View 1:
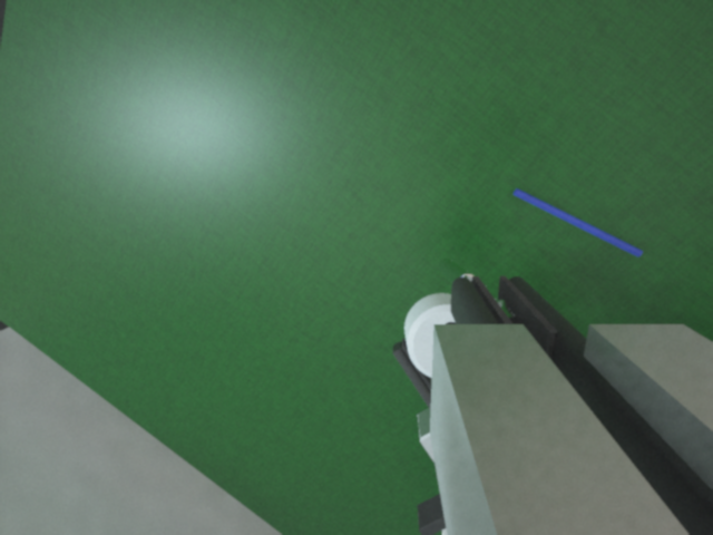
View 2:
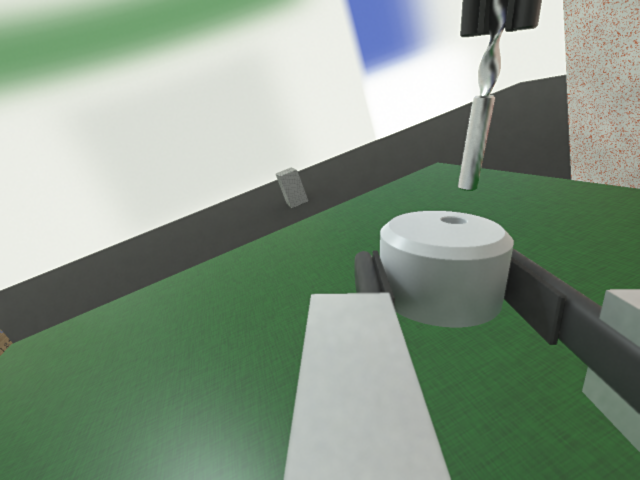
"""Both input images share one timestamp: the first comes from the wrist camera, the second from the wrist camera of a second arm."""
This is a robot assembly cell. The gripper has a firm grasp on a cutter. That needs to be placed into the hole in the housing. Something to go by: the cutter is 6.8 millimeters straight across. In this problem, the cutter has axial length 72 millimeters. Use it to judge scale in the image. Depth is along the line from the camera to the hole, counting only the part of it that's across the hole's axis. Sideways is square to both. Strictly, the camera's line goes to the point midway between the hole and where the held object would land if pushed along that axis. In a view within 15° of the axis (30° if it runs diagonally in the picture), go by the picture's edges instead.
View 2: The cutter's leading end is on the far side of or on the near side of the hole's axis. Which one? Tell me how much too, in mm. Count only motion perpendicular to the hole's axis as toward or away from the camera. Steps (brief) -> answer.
View 2: leading end at (467, 189), hole at (453, 219)
View 1: leading end at (446, 266), hole at (451, 330)
Let g be the gap along the axis, d the offset away from view 2's camera, and s the offset to the right in view 2
s ≈ 3.0 mm
In view 2 it looks 12.0 mm out along the axis: 0.95 g + 0.3 d = 12.0
In view 1 it looks -24.7 mm out along the axis: 0.38 g - 0.89 d + 0.24 s = -24.7
Solving: g = 3.2 mm, d = 29.9 mm
Answer: 29.9 mm to the far side

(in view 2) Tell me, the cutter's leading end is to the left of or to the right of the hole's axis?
Right

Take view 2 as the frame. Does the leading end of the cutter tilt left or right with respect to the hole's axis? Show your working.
Leading end at (467, 189)
50 mm back along its center line: (495, 35)
If it were straight, that would be at (485, 37)
The difference has a component of 10.0 px right
At about 3.46 px/mm, that's 10.0 / 3.46 = 2.9 mm
Its rear end leans asin(2.9 / 50) = 3° that way, so its leading end points left
Answer: Left

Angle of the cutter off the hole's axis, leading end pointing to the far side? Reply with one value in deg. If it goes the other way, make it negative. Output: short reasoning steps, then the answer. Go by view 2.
If it were straight, the cutter would be seen about 77° from end-on
It's seen about 76° from end-on
Its rear end leans 77 - 76 = 1° to the near side, so its leading end points to the far side
Answer: 1

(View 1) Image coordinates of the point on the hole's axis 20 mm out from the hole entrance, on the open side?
(460, 347)

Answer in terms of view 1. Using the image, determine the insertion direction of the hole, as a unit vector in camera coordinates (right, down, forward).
[0.06, -0.19, 0.98]

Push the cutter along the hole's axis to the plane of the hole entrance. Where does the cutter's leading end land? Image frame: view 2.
(466, 197)

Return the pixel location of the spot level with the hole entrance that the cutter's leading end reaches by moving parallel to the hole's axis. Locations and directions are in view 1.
(444, 264)
